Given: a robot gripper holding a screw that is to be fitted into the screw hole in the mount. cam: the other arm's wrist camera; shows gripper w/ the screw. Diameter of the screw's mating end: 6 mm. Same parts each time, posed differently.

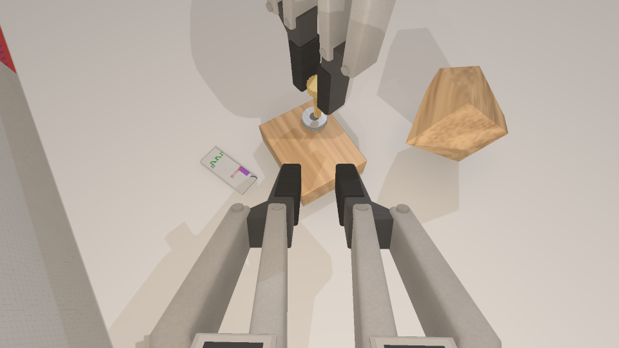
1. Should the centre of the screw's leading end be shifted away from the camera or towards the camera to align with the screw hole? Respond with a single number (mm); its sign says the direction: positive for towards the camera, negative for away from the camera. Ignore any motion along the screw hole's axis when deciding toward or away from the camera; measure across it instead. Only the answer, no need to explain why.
-2.6
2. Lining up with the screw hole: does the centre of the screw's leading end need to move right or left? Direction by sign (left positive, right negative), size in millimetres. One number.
+2.3
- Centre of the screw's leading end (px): (317, 114)

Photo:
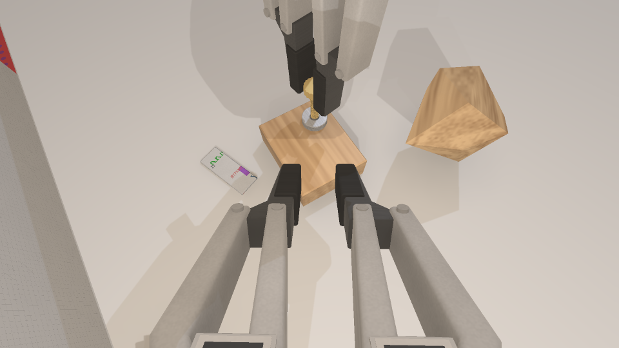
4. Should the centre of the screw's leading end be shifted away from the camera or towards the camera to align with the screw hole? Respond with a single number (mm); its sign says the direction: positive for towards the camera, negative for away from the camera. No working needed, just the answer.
0.0
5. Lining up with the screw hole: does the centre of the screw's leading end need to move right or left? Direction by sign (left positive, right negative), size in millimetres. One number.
0.0
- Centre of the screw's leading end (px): (314, 115)

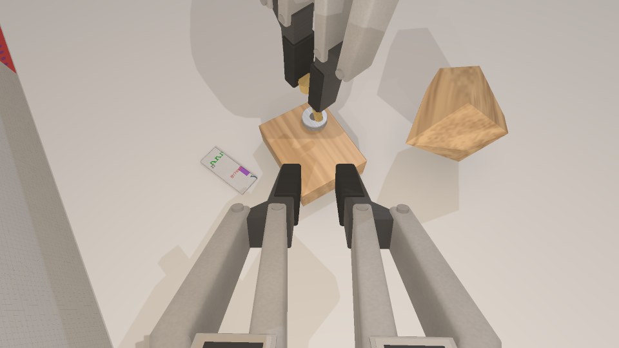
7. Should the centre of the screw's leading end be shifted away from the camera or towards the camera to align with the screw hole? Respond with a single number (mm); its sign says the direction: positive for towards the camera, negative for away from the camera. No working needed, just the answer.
-10.3
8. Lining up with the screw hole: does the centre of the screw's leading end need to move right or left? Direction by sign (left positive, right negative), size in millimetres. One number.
+3.3
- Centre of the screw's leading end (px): (319, 119)

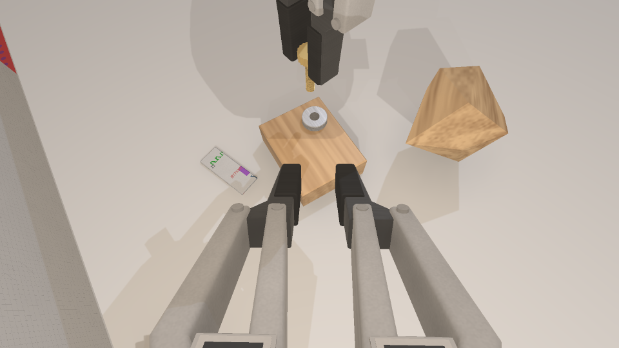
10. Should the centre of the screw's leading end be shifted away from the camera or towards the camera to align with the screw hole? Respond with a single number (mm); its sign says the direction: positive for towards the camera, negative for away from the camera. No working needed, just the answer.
+5.3
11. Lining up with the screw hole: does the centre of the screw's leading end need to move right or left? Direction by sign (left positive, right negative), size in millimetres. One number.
-2.8
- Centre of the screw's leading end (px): (310, 89)

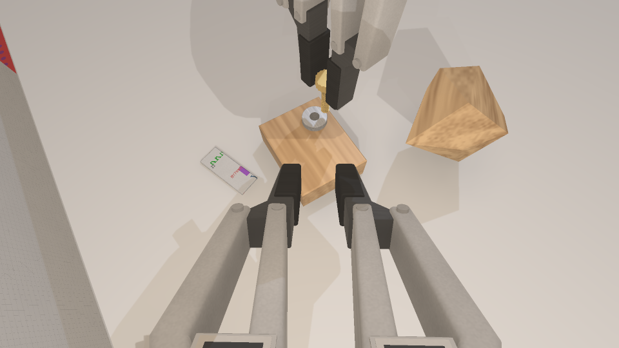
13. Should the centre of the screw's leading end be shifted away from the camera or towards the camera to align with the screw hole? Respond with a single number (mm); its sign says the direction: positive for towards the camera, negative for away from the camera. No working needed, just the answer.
+0.6
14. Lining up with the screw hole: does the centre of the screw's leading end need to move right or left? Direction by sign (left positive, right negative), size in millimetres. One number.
+7.5
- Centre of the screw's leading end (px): (325, 109)

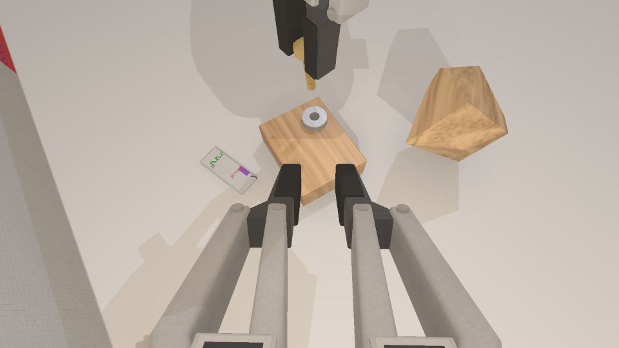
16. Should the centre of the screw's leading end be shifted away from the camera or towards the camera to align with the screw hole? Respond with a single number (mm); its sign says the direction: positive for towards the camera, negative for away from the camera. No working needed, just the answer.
+2.3
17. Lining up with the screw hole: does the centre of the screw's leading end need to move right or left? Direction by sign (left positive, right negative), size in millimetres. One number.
-1.8
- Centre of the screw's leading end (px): (311, 87)
